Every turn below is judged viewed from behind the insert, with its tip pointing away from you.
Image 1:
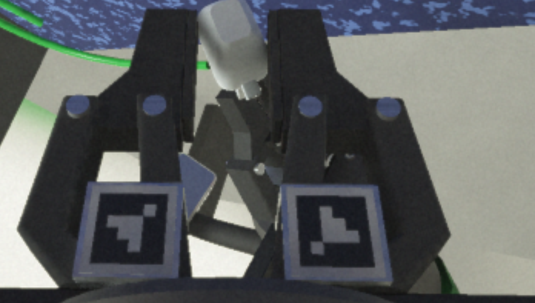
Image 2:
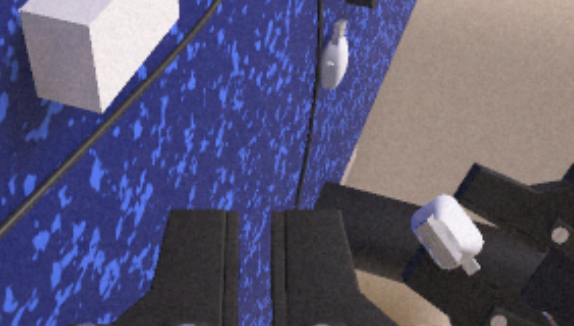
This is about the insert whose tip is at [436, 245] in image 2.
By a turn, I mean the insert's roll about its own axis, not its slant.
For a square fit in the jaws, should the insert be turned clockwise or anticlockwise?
Clockwise
